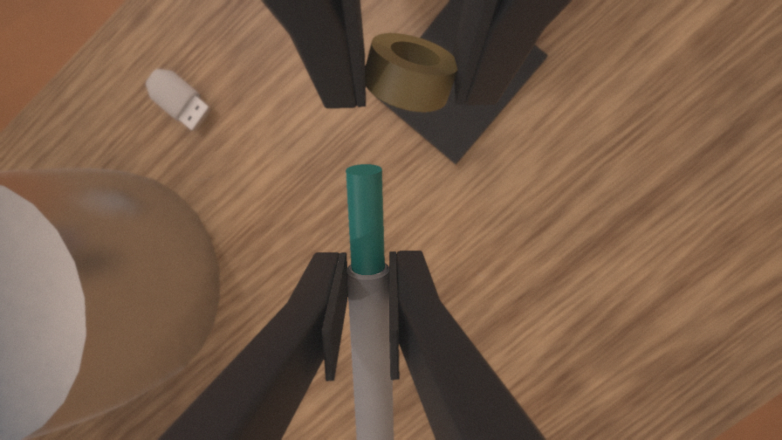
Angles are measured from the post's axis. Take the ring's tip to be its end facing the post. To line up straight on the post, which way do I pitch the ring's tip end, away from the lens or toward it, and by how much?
Toward the lens, 16°
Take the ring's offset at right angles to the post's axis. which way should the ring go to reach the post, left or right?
left
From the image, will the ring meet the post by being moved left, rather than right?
Yes
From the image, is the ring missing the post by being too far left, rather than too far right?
No
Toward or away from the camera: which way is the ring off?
Toward the camera
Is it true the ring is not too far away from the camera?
Yes
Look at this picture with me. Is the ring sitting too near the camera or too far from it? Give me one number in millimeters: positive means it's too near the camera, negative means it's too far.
+9.2 mm
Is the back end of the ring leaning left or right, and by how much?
Right, 16°
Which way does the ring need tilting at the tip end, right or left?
Right
